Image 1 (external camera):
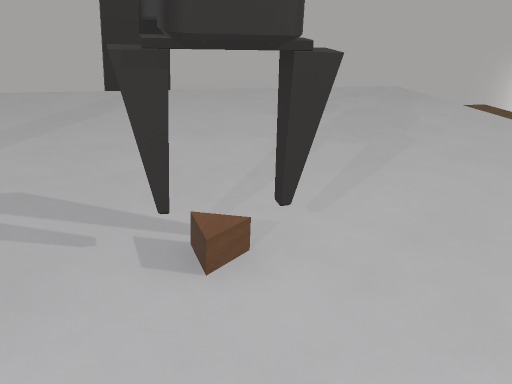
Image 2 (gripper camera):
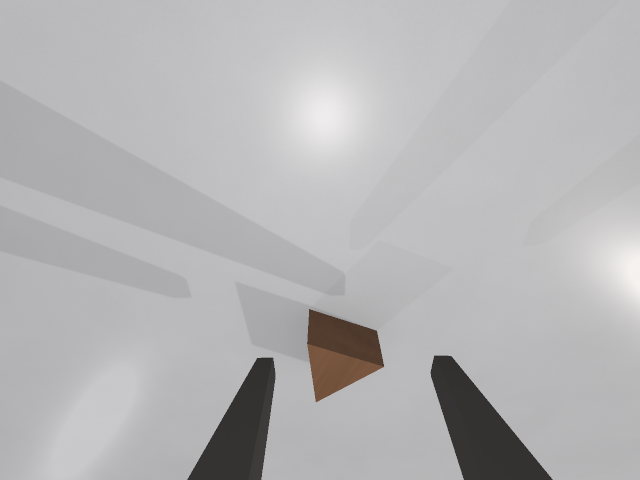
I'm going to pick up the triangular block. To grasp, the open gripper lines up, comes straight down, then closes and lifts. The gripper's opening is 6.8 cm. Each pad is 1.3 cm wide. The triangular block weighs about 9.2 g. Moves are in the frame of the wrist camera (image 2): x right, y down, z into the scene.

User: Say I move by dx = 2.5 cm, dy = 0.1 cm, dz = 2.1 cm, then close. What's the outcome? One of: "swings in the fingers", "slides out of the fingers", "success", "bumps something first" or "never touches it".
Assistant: bumps something first

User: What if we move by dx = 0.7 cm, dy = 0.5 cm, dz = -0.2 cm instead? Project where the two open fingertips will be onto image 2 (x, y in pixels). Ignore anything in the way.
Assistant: [289, 380] and [449, 378]

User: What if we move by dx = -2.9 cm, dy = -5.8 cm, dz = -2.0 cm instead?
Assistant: [187, 231] and [372, 227]

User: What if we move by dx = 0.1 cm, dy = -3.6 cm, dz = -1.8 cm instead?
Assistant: [269, 288] and [451, 285]
